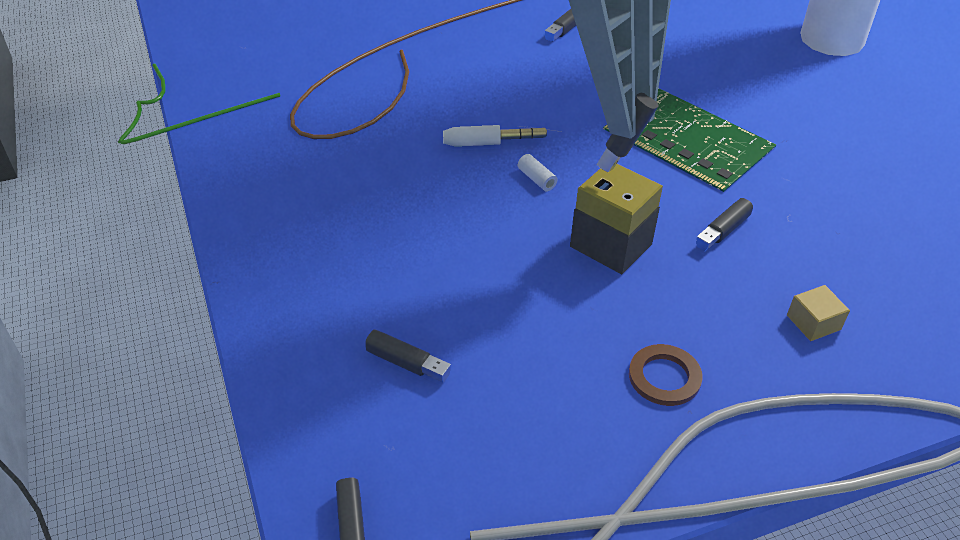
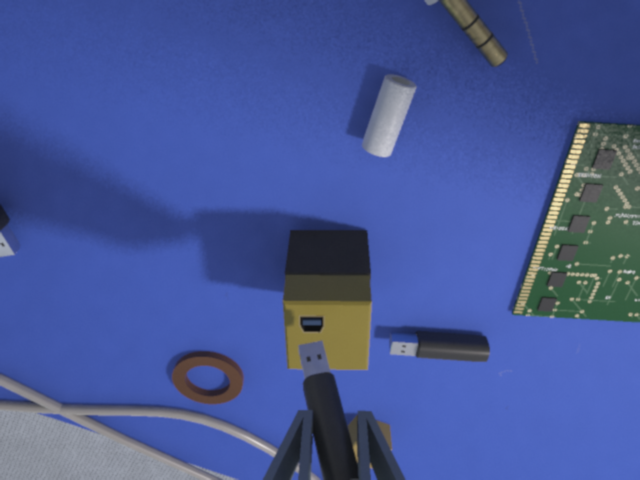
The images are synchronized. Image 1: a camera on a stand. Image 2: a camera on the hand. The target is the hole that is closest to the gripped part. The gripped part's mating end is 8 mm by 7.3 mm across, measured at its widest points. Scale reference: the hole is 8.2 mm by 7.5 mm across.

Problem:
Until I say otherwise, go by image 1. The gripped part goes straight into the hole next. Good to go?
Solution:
Not yet. Swing the gripped part's rear end 21° to the left and 5° nearer to the camera, pivoting on its tip. Move the gripped part 1 mm to the right. Then slide it straight in.
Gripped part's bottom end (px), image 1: (605, 166)
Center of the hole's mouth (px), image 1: (604, 185)
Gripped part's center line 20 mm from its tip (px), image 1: (623, 137)
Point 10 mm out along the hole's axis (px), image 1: (606, 170)
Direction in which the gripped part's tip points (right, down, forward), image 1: [-0.37, 0.66, 0.66]
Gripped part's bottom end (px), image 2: (310, 347)
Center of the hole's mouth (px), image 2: (311, 324)
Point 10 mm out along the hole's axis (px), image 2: (310, 345)
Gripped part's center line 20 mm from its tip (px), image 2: (324, 404)
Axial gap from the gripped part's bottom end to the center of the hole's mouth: 12 mm
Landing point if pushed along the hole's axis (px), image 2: (311, 322)
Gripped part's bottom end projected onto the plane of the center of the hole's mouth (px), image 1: (602, 184)
